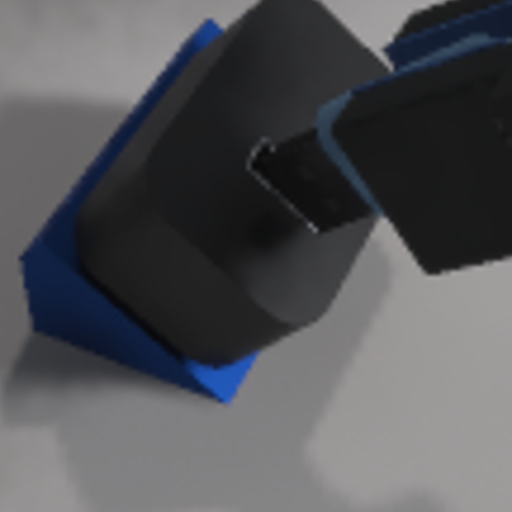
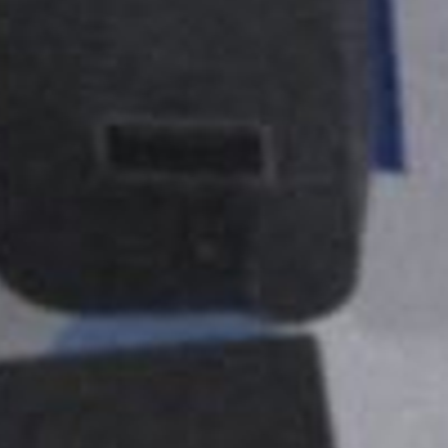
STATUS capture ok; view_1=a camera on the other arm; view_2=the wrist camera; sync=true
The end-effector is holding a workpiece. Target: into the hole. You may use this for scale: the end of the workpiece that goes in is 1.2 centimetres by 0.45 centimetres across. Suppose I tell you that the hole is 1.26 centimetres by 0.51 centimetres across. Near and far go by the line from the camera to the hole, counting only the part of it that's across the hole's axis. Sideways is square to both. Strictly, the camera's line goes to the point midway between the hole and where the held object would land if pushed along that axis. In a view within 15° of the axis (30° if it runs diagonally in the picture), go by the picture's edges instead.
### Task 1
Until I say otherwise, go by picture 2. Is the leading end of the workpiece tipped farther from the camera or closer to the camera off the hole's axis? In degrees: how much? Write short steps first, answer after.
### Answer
Leading end at [177, 217]
10 mm back along its center line: [171, 324]
If it were straight, that would be at [153, 319]
The difference has a component of 1.3 px farther from the camera
At about 10.08 px/mm, that's 1.3 / 10.08 = 0.1 mm
Its rear end leans asin(0.1 / 10) = 1° that way, so its leading end points closer to the camera
So: closer, 1 degree

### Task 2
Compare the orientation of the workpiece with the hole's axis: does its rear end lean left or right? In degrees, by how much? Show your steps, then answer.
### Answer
Leading end at [177, 217]
10 mm back along its center line: [171, 324]
If it were straight, that would be at [153, 319]
The difference has a component of 18.9 px right
At about 14.03 px/mm, that's 18.9 / 14.03 = 1.3 mm
Its rear end leans asin(1.3 / 10) = 7° that way, so its leading end points left
So: right, 7 degrees

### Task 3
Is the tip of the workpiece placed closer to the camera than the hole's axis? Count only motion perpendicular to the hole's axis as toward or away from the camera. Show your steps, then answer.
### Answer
Picture 2: leading end at [177, 217], hole at [183, 149]
Picture 1: leading end at [298, 189], hole at [291, 185]
Let g be the gap along the axis, d the offset away from picture 2's camera, and s the offset to the right in picture 2
s ≈ 0.8 mm
In picture 2 it looks 4.8 mm out along the axis: 0.69 g + 0.72 d = 4.8
In picture 1 it looks 0.4 mm out along the axis: 0.68 g - 0.73 d + 0.03 s = 0.4
Solving: g = 3.8 mm, d = 3.0 mm
So: no
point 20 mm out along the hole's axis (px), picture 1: [386, 122]
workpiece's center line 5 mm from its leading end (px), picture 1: [323, 179]
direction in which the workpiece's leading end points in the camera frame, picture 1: [-0.58, 0.23, 0.78]
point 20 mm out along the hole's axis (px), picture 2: [133, 356]
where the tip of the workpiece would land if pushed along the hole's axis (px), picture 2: [186, 181]
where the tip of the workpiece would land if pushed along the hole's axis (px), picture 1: [281, 200]

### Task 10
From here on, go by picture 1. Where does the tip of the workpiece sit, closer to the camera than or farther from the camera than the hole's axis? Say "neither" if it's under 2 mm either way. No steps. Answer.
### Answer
closer

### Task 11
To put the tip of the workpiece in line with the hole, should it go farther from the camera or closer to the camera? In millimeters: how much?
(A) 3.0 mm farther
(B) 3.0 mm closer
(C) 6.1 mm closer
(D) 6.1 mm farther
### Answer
A
